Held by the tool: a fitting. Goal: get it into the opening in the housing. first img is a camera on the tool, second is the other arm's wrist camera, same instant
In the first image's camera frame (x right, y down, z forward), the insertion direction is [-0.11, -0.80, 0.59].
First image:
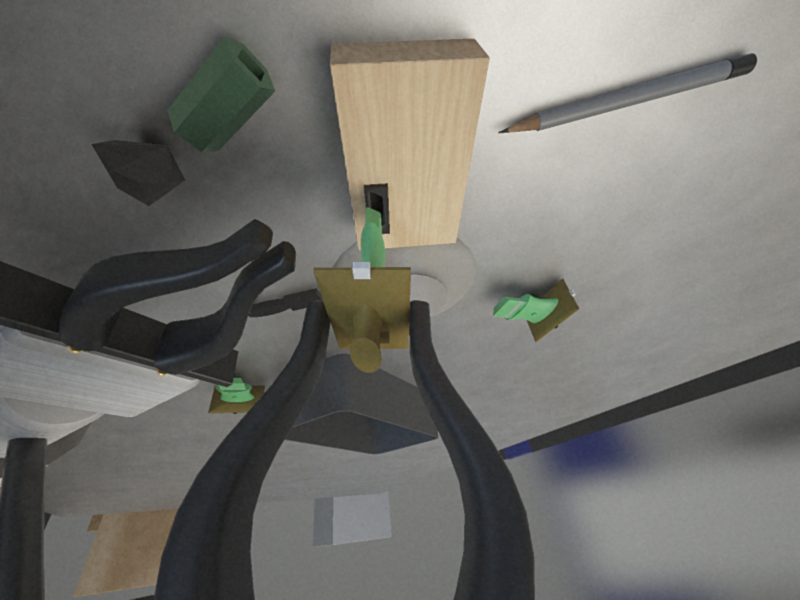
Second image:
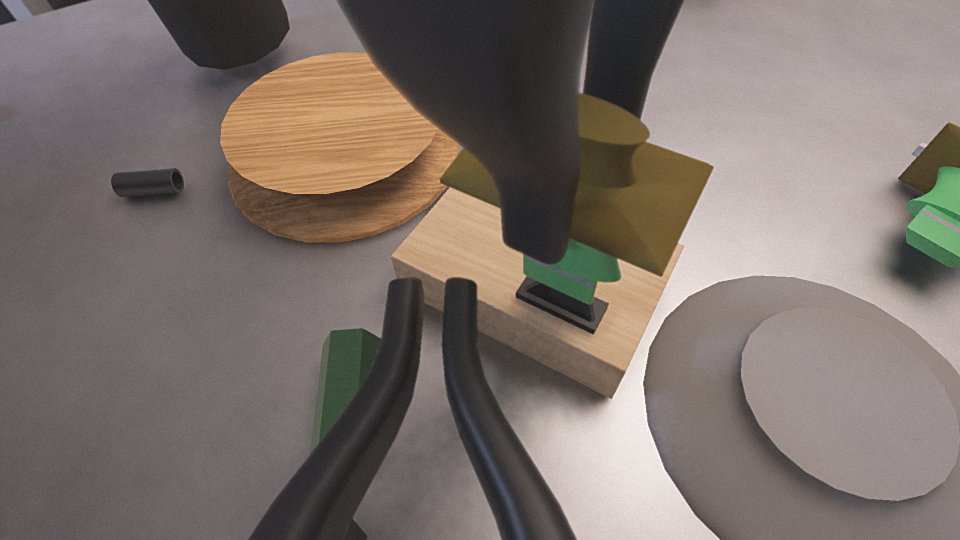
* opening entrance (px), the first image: (377, 212)
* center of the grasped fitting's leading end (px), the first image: (374, 226)
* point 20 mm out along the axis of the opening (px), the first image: (380, 239)
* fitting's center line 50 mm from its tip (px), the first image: (369, 311)
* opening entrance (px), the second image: (562, 297)
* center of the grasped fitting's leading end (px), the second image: (560, 282)
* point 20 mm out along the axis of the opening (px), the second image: (569, 262)
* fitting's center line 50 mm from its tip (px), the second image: (573, 179)
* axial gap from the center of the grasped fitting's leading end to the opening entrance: 11 mm
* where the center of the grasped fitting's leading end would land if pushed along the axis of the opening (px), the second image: (556, 301)
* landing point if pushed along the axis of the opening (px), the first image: (373, 211)

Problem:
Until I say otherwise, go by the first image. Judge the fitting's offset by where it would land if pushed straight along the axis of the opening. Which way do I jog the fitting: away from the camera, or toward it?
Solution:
away

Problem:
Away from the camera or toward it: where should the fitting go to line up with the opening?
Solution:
Away from it

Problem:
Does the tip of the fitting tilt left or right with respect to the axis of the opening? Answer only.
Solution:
right

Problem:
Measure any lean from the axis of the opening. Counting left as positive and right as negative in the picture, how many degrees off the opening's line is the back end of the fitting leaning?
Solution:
6°

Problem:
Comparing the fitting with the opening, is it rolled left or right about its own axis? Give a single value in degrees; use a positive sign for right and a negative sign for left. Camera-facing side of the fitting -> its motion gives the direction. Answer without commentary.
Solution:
0

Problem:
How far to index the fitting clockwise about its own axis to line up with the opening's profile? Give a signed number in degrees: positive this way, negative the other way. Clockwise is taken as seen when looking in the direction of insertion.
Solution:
0

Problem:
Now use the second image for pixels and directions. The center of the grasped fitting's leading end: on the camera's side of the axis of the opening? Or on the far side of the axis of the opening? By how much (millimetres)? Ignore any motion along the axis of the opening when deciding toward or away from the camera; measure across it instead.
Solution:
camera's side, 2 mm

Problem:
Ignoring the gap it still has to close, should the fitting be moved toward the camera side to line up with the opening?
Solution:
No

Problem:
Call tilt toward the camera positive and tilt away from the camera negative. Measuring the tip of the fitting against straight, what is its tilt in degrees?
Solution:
-6°

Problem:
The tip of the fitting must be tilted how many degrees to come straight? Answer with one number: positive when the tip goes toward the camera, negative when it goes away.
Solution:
+6°
